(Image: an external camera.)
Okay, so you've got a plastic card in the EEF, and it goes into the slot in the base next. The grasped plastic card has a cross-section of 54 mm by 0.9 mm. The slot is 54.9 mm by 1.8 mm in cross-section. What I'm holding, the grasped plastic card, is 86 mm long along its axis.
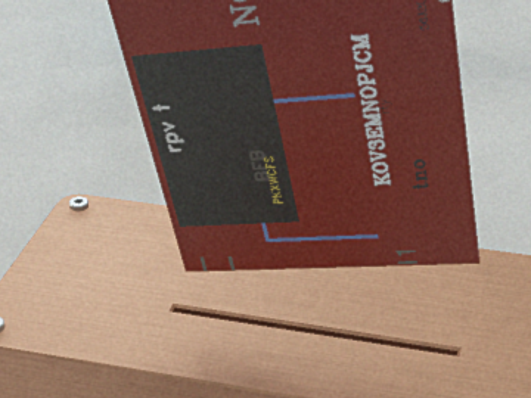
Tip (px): (327, 267)
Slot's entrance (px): (312, 329)
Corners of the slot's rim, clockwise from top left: (177, 305), (455, 348), (454, 354), (174, 310)
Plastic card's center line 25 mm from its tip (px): (303, 146)
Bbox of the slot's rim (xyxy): [174, 305, 455, 354]
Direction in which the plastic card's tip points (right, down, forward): [0.21, 0.76, 0.61]
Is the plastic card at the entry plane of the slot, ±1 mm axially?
No
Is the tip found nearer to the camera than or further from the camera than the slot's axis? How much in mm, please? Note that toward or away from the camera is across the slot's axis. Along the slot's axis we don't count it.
2.8 mm nearer
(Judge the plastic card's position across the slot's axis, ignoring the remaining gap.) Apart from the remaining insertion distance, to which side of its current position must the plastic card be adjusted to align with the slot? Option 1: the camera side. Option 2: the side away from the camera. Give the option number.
2
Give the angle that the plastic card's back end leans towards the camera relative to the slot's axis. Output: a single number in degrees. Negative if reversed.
+1
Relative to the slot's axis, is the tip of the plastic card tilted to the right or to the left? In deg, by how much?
12° right
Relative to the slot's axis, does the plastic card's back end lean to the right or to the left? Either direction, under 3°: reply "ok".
Left
